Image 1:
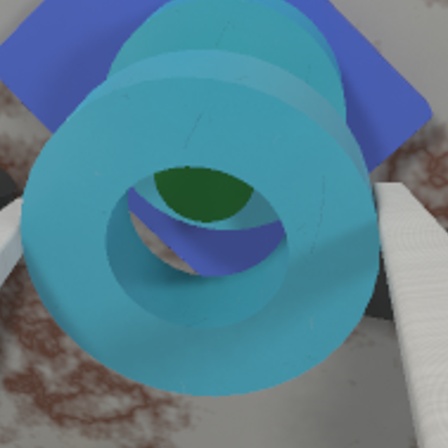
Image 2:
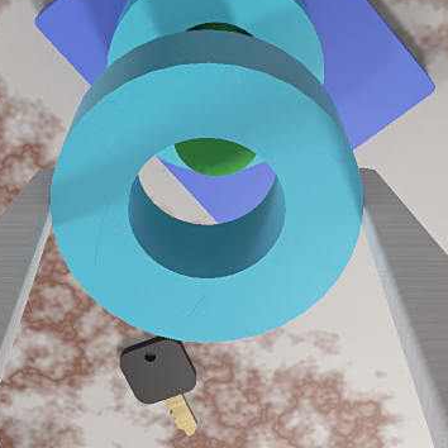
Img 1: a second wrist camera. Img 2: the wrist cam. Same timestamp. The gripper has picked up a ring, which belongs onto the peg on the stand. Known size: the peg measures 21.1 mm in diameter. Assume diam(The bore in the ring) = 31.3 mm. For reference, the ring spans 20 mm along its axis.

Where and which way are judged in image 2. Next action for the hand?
It's lined up and straight, so slide it straight on.
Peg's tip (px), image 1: (204, 176)
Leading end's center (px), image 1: (208, 205)
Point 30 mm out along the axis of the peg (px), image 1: (184, 238)
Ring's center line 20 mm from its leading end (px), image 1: (196, 250)
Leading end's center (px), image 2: (207, 162)
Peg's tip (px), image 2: (217, 136)
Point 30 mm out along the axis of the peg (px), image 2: (219, 202)
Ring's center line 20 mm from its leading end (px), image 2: (206, 209)
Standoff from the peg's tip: 14.0 mm
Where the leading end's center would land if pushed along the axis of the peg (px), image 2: (207, 134)
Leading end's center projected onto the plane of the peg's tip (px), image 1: (216, 178)
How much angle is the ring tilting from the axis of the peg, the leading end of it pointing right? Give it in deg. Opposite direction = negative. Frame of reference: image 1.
0
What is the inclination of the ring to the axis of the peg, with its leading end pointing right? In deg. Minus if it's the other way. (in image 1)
0
